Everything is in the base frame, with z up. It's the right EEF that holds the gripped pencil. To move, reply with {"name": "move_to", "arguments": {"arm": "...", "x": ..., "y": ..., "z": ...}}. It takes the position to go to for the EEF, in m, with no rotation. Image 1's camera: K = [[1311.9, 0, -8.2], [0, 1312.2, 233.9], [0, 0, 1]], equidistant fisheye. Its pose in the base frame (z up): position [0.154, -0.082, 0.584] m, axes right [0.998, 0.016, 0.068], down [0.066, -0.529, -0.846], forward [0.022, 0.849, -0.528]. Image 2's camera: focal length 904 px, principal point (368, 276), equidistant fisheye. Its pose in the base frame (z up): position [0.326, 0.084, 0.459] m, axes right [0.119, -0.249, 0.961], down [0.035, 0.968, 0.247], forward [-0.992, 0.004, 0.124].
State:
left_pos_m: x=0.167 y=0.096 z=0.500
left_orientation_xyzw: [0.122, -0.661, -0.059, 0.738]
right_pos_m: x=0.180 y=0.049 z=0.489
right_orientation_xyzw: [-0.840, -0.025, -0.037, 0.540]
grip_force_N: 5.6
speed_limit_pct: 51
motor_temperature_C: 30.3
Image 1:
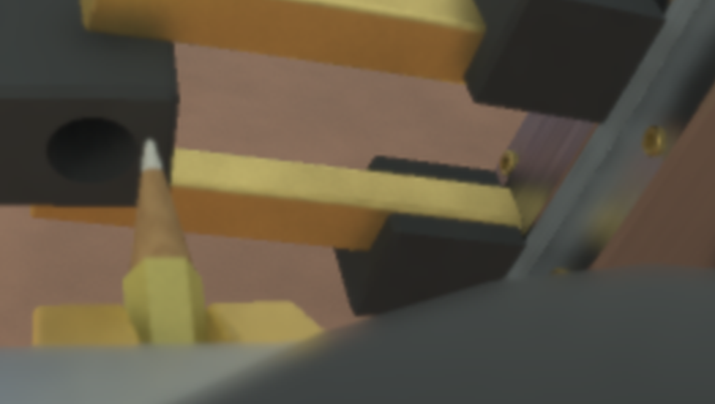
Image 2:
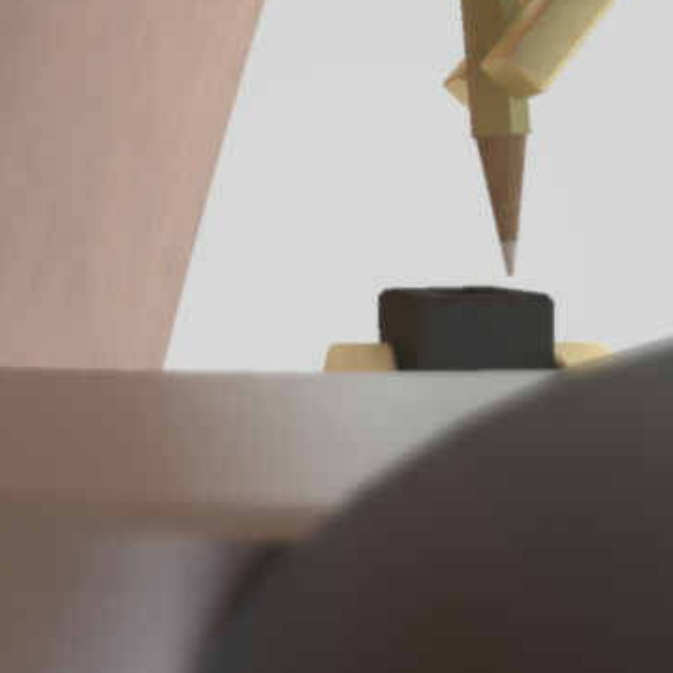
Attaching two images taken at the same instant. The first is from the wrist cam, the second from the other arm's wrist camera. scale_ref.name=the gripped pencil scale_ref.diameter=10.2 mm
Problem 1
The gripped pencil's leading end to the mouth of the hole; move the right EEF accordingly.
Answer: {"name": "move_to", "arguments": {"arm": "right", "x": 0.173, "y": 0.053, "z": 0.485}}
